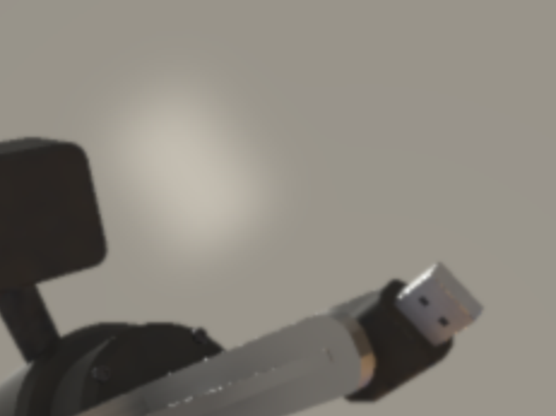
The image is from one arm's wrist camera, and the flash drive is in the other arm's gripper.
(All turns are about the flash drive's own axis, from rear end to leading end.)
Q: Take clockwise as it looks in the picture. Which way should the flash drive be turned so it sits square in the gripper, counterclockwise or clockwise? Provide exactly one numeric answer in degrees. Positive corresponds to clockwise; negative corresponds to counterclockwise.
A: +20

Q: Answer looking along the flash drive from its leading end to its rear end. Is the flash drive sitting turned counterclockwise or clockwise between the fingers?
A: counterclockwise

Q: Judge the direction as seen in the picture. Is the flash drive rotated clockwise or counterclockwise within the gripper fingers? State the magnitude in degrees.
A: counterclockwise, 20°
